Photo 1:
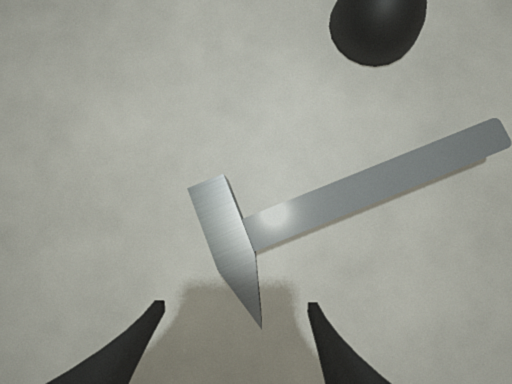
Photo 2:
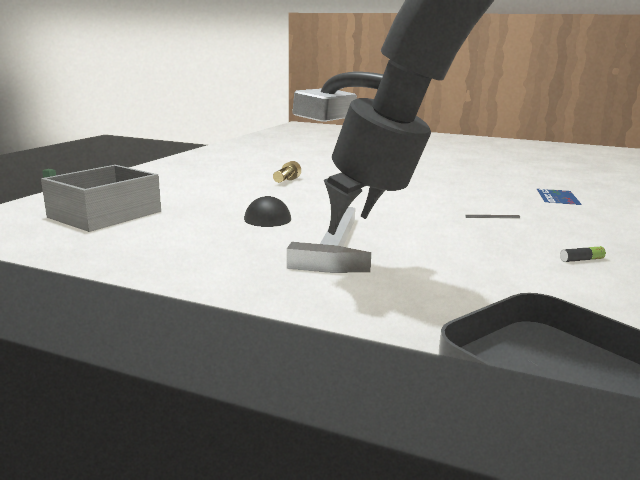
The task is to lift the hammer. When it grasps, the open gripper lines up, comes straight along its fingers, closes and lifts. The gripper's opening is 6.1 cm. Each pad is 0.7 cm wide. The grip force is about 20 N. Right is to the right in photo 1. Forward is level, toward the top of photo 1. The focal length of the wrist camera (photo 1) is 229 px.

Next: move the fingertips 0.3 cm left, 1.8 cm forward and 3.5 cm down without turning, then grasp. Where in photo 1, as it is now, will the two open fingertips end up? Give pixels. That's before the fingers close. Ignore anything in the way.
(186, 250) and (289, 251)

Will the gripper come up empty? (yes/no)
no

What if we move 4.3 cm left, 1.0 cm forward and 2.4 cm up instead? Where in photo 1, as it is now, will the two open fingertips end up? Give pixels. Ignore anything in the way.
(10, 300) and (192, 302)

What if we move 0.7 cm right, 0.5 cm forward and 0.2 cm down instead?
(182, 292) and (321, 294)

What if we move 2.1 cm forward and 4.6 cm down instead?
(196, 242) and (292, 243)

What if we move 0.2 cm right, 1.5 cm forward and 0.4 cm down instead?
(174, 268) and (309, 269)

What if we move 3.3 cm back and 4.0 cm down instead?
(190, 336) and (294, 338)

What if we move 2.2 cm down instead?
(182, 289) and (298, 290)

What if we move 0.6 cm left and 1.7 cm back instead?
(148, 346) and (293, 348)

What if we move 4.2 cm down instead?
(193, 278) and (293, 279)
